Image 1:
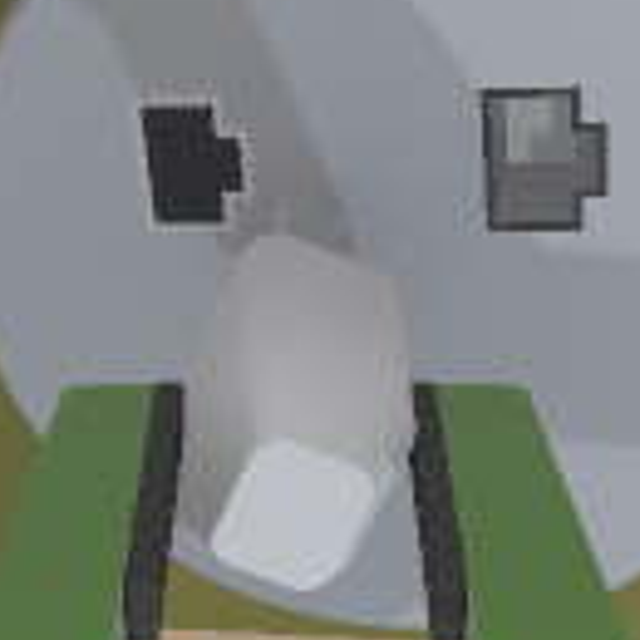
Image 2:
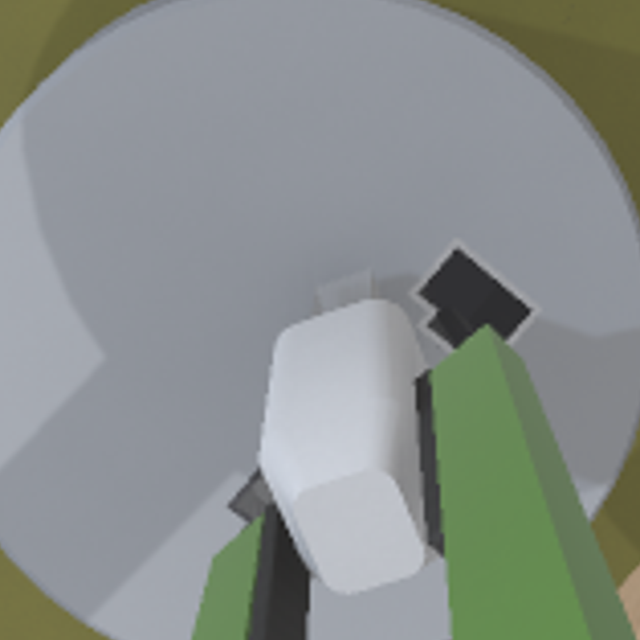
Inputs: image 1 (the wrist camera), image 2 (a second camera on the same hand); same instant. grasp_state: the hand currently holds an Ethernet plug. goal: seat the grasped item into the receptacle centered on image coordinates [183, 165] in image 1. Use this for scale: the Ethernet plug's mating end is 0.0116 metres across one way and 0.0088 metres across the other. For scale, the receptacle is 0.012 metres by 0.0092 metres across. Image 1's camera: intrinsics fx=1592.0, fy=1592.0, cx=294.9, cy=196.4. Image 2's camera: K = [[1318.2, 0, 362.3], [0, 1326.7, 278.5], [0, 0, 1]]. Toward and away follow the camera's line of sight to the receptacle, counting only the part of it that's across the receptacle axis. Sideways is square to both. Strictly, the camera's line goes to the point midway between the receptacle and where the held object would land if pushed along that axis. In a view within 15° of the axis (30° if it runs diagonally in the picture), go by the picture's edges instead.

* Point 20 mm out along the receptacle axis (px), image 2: x=517, y=354
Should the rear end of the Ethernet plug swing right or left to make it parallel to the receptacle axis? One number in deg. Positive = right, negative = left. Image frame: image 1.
-9
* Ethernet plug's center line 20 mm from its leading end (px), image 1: x=292, y=362
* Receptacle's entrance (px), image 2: x=475, y=302
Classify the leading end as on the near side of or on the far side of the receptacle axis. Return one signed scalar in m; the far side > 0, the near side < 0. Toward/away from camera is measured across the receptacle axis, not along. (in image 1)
0.002
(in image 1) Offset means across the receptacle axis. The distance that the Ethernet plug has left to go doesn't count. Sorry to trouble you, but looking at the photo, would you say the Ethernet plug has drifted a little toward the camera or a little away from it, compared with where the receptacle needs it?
away
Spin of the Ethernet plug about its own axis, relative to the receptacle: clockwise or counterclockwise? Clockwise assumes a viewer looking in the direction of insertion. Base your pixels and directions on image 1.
Clockwise
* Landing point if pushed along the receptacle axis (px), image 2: x=358, y=319
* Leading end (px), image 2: x=360, y=322
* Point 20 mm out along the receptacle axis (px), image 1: x=121, y=255
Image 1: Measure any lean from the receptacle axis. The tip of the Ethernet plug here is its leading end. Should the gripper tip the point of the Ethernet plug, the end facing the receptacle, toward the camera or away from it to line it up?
Toward the camera
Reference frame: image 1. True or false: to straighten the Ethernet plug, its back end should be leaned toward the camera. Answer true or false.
false
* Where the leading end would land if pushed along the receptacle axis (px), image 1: x=295, y=255
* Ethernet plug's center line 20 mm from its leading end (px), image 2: x=359, y=406
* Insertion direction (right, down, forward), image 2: [-0.13, -0.24, 0.96]
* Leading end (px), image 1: x=293, y=260
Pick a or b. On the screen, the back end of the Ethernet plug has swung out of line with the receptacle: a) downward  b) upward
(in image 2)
a
